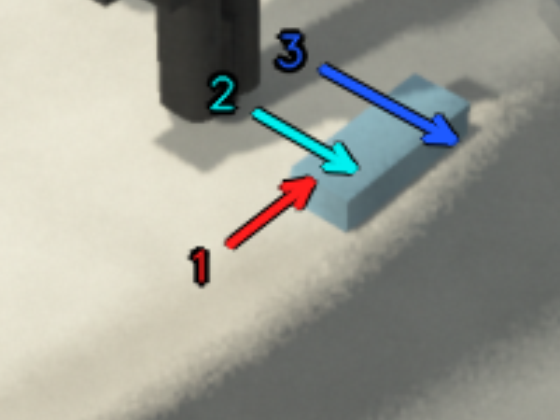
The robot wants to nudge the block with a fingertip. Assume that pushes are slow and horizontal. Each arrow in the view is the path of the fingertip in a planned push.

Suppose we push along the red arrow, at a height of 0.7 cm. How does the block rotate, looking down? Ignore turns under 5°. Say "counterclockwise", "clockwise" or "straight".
straight
